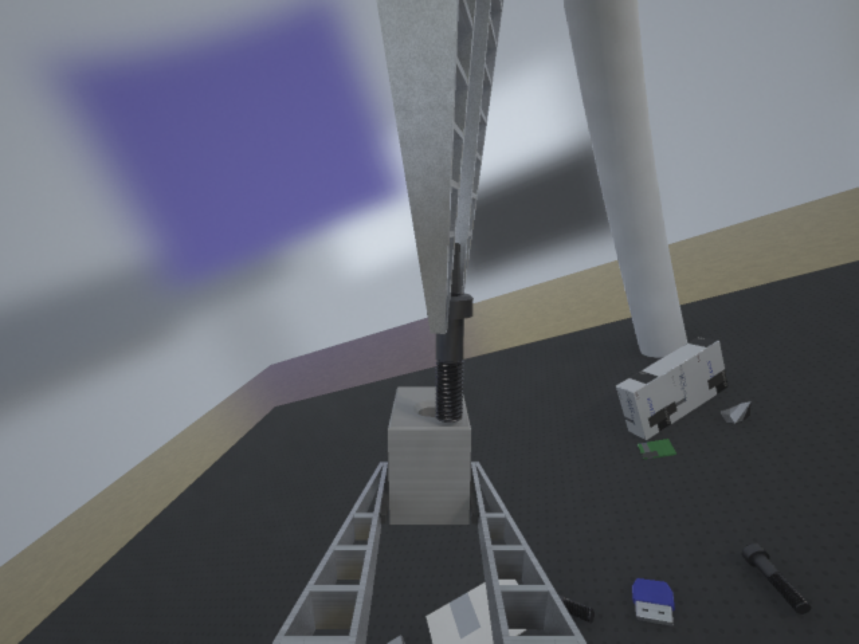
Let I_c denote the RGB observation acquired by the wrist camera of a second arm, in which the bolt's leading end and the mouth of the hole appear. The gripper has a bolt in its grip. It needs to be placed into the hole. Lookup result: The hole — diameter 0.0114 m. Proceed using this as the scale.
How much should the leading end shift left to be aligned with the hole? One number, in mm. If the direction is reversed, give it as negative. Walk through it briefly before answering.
Leading end at x=448, y=417, hole at x=432, y=408
Gap along the axis ≈ 1.7 mm
Pushed straight in, it lands at x=448, y=421
Its miss has a component of 16.4 px right
Scale that way ≈ 2.69 px/mm
Offset = 16.4 / 2.69 = 6.1 mm
Answer: 6.1
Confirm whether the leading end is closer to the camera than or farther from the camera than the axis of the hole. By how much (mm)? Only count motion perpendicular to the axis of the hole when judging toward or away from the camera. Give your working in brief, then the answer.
Leading end at x=448, y=417, hole at x=432, y=408
Gap along the axis ≈ 1.7 mm
Pushed straight in, it lands at x=448, y=421
Its miss has a component of 13.1 px closer to the camera
Scale that way ≈ 1.16 px/mm
Offset = 13.1 / 1.16 = 11.3 mm
Answer: Closer, 11.3 mm
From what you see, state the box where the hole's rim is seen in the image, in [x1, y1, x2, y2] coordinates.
[418, 402, 447, 414]
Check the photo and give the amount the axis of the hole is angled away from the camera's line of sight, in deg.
66°
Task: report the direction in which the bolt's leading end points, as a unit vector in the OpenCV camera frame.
[0.00, 0.98, 0.20]
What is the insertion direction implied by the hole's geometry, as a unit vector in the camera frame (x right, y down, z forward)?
[0.00, 0.98, 0.20]
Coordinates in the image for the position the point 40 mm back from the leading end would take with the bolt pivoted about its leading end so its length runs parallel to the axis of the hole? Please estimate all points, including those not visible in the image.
x=450, y=306
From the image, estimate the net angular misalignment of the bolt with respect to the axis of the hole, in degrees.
0°
